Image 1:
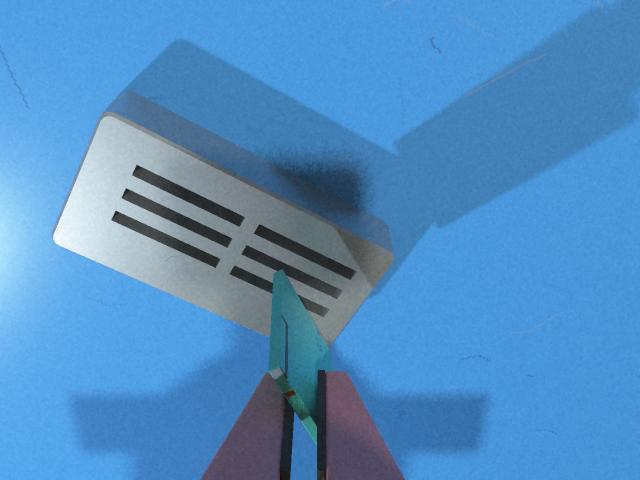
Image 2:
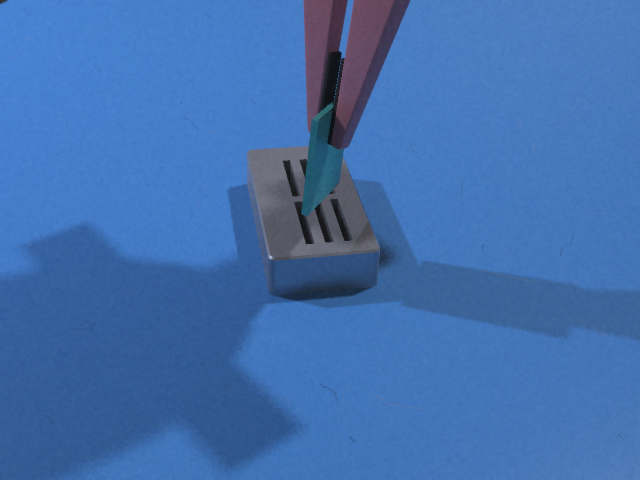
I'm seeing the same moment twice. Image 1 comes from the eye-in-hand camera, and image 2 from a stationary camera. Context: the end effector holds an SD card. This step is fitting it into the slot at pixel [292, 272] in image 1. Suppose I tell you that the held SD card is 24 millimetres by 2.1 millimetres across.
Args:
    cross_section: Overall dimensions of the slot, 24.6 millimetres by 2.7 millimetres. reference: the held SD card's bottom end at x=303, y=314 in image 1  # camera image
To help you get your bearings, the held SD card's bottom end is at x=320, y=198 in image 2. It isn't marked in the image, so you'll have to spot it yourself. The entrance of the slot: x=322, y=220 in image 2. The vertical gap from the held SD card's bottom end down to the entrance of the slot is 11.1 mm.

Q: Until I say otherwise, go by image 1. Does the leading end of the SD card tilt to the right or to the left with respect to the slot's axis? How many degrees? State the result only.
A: 2° left
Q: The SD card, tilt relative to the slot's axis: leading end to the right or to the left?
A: left
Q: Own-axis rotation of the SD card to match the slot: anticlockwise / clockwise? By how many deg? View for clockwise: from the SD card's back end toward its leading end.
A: 35° anticlockwise
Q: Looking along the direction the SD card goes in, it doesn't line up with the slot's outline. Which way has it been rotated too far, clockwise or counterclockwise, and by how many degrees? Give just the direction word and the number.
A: clockwise 35
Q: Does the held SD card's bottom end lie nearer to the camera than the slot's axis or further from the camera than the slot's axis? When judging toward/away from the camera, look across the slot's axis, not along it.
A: further
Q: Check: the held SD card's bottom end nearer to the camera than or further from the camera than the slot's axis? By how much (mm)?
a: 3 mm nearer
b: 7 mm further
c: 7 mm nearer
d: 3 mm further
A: d
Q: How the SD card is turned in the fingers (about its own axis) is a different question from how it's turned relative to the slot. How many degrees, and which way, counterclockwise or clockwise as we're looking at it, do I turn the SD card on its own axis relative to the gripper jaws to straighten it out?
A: 25 degrees clockwise
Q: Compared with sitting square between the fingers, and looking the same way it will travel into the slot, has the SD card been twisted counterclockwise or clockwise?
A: counterclockwise
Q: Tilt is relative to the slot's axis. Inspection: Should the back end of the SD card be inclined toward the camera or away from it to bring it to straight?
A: The back end should be inclined 4° away from the camera.
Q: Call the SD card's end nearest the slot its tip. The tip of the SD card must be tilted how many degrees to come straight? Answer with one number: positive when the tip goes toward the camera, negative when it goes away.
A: +4°
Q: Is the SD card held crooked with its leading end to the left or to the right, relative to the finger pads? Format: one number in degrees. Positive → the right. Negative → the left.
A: -2
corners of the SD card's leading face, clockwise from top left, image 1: x=273, y=272, x=282, y=268, x=331, y=353, x=323, y=357
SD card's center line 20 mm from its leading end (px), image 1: x=305, y=374
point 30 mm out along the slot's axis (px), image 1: x=287, y=363
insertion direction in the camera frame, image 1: [0.00, -0.51, 0.86]
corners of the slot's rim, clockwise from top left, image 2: x=312, y=200, x=320, y=200, x=333, y=242, x=325, y=242
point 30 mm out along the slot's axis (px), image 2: x=325, y=138
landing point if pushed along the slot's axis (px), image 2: x=319, y=227
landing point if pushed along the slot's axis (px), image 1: x=304, y=284
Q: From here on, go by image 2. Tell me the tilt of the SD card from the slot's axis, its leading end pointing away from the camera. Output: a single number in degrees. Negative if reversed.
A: -1
